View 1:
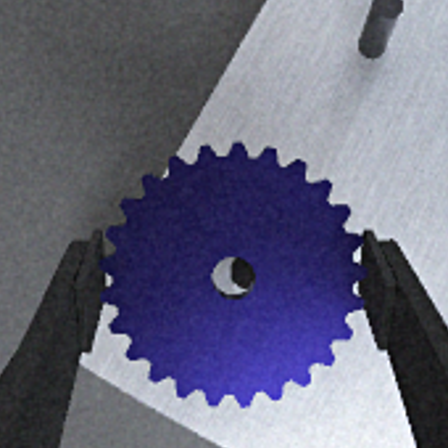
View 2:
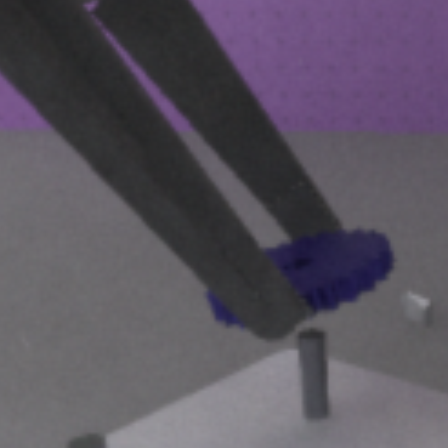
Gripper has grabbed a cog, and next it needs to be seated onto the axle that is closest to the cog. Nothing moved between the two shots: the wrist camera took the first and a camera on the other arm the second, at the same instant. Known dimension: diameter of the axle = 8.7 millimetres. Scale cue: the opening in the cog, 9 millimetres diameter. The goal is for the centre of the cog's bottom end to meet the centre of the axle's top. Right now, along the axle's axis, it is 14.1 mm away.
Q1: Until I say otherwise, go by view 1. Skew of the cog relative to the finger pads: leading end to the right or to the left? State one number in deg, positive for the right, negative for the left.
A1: 0
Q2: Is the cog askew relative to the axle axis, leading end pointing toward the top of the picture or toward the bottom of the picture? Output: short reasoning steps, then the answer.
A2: Leading end at (232, 273)
10 mm back along its center line: (234, 280)
If it were straight, that would be at (231, 269)
The difference has a component of 11.3 px toward the bottom of the picture
At about 4.89 px/mm, that's 11.3 / 4.89 = 2.3 mm
Its top leans asin(2.3 / 10) = 13° that way, so its leading end points toward the top of the picture
=> Up
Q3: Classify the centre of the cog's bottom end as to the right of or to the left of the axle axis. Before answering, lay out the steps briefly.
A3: Leading end at (232, 273), axle at (248, 271)
Gap along the axis ≈ 14.1 mm
Pushed straight on, it lands at (233, 279)
Its miss has a component of 14.4 px to the left
Scale that way ≈ 4.22 px/mm
Offset = 14.4 / 4.22 = 3.4 mm
=> Left
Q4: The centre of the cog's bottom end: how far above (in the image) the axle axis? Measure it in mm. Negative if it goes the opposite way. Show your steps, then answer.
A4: Leading end at (232, 273), axle at (248, 271)
Gap along the axis ≈ 14.1 mm
Pushed straight on, it lands at (233, 279)
Its miss has a component of 8.0 px toward the bottom of the picture
Scale that way ≈ 4.19 px/mm
Offset = 8.0 / 4.19 = 1.9 mm
=> -1.9
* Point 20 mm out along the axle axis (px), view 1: (248, 262)
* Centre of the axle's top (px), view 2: (311, 334)
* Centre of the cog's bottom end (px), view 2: (304, 286)
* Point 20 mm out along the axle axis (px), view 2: (307, 271)
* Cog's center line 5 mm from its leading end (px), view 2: (299, 270)
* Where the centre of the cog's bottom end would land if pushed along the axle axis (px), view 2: (307, 329)
